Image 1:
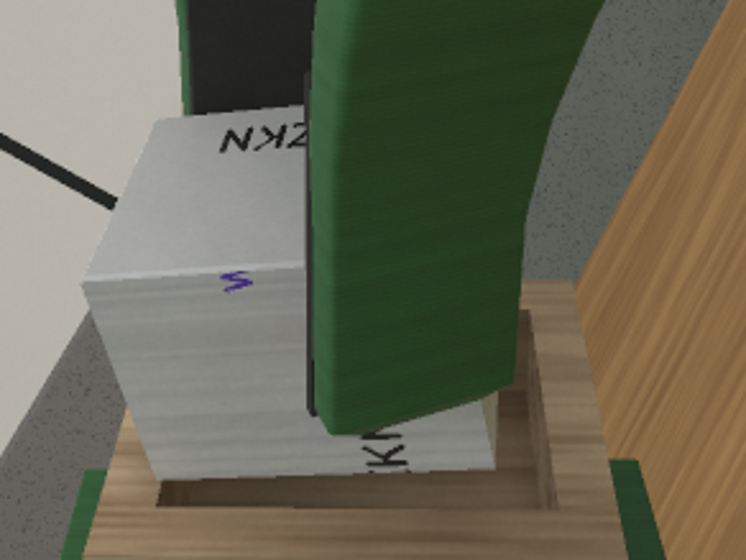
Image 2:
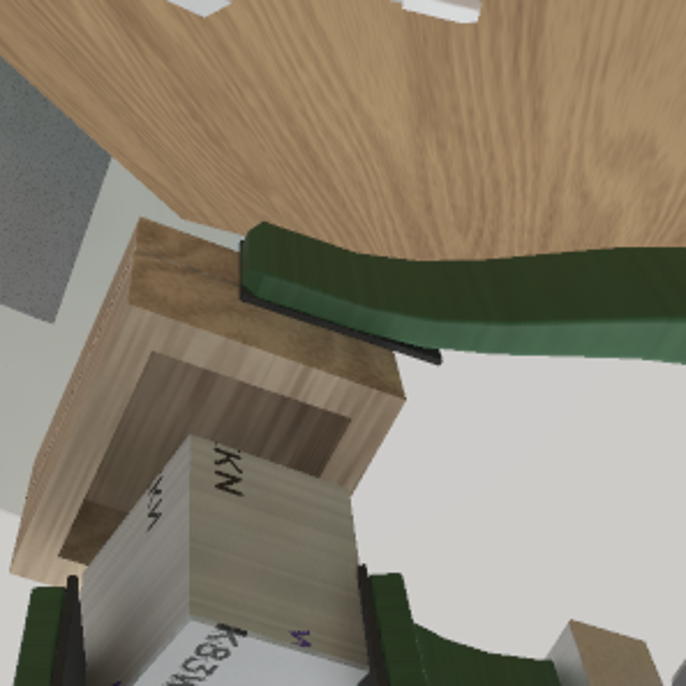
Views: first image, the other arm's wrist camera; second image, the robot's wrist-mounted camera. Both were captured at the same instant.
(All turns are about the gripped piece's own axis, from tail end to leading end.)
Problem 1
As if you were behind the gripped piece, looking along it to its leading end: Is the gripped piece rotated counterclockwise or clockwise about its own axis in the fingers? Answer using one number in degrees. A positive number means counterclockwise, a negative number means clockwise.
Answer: -30

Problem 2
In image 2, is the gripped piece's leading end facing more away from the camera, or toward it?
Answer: Away

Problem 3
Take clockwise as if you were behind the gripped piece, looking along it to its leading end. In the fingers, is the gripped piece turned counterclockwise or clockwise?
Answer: Clockwise

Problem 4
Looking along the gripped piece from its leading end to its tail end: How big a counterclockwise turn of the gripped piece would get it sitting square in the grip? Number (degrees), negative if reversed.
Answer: -30
